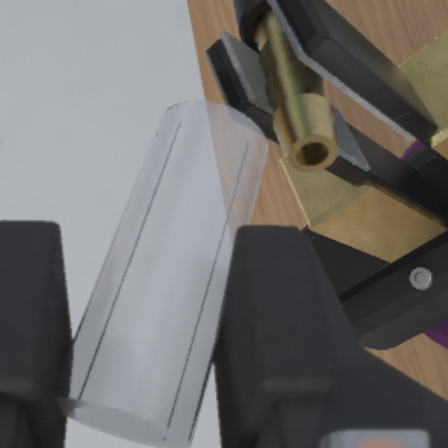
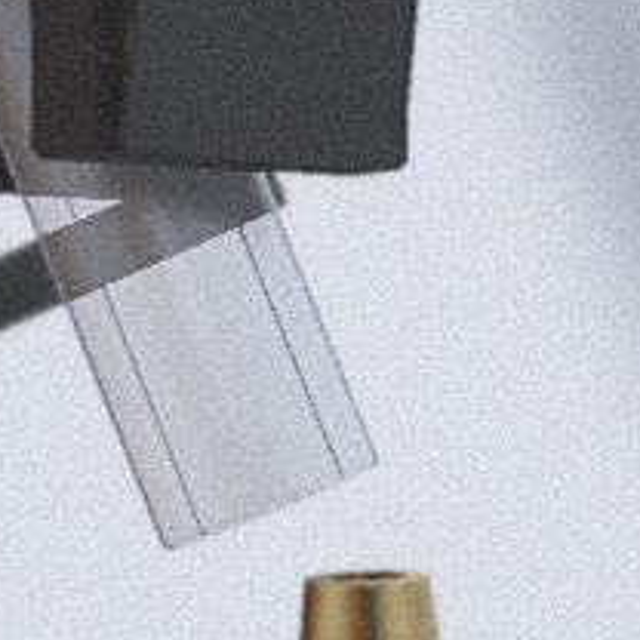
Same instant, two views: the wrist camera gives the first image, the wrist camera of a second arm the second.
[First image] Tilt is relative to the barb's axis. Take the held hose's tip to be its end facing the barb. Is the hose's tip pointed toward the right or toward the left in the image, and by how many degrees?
Toward the right, 20°
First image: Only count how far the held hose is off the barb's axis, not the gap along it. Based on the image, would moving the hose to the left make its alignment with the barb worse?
Yes
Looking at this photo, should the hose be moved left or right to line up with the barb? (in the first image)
It should be moved right.
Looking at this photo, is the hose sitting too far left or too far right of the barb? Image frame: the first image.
It's sitting too far left.
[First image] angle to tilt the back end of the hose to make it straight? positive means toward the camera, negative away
+7°
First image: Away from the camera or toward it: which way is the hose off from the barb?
toward
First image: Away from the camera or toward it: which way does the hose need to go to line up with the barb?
away
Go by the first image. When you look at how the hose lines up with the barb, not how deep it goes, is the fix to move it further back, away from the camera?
Yes
